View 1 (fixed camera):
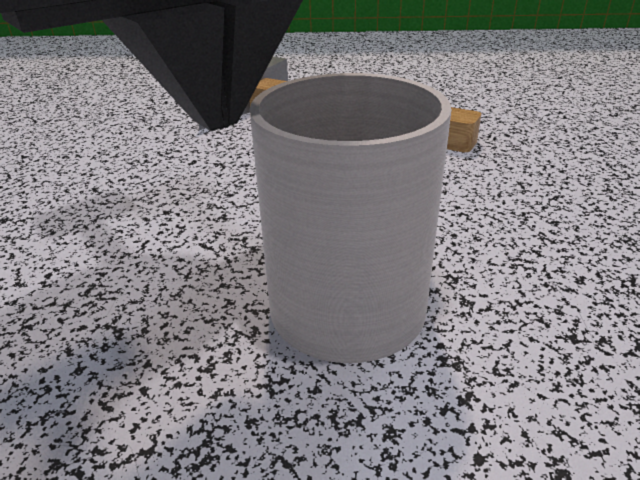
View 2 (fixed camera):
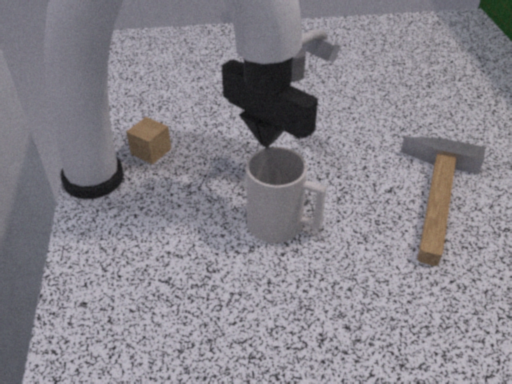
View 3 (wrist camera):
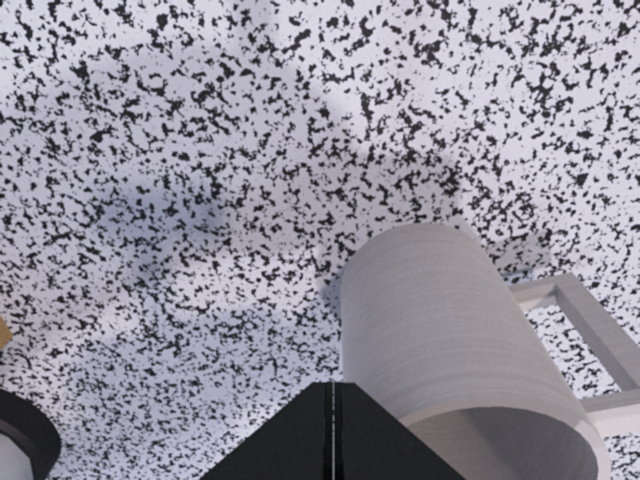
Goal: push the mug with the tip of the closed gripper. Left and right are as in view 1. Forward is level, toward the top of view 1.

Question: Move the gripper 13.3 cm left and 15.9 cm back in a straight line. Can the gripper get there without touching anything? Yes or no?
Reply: Yes
